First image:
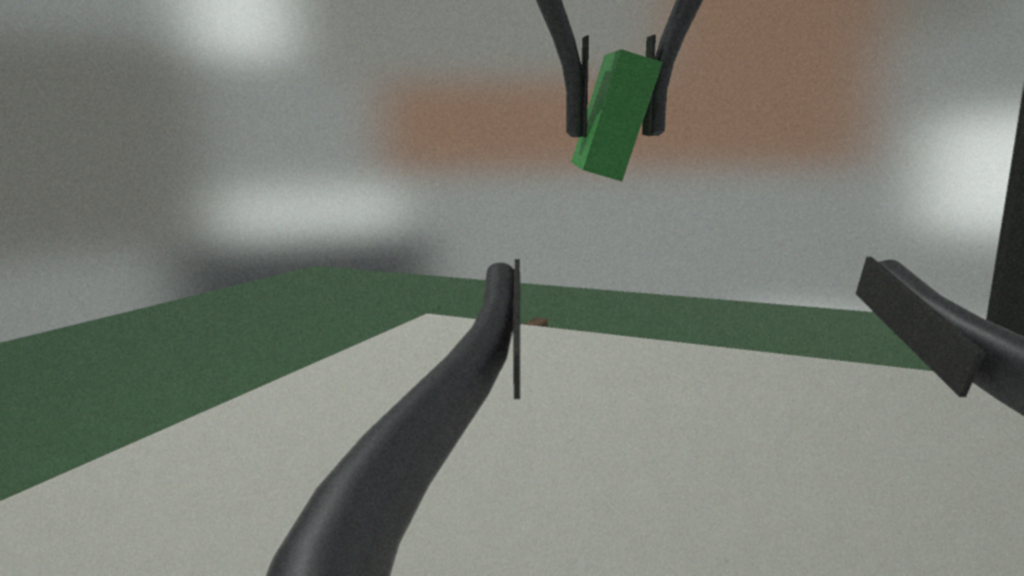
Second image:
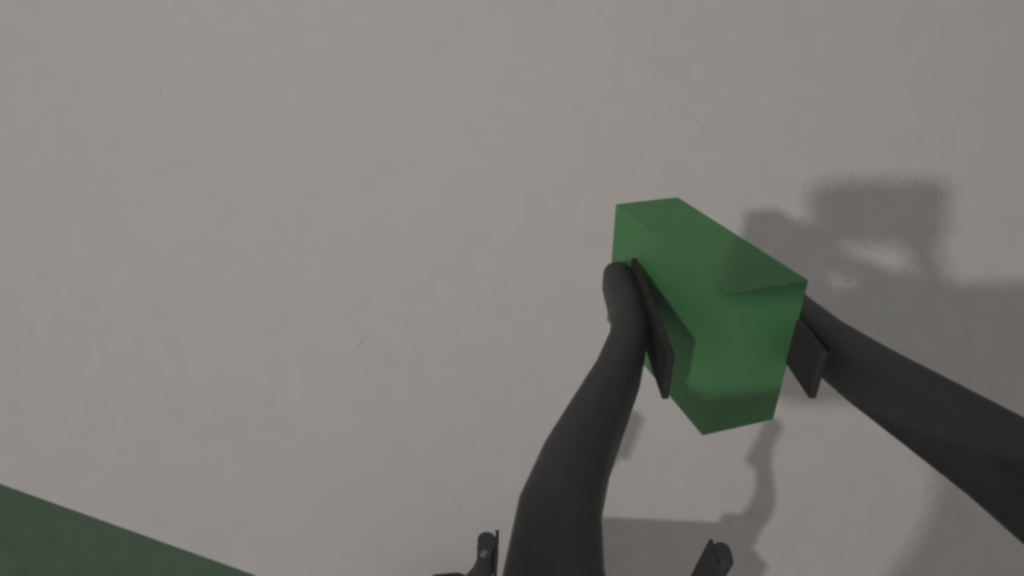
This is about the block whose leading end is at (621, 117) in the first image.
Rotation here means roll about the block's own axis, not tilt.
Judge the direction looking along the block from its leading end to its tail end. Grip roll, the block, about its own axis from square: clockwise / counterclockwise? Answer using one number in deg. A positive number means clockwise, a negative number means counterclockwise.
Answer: +17
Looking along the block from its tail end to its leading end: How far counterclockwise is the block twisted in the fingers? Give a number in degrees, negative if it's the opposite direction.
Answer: +17
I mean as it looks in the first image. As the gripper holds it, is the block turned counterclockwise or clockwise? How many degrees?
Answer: 17° clockwise
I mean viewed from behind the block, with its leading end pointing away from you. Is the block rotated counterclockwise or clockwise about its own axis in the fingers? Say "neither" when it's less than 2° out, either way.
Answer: counterclockwise
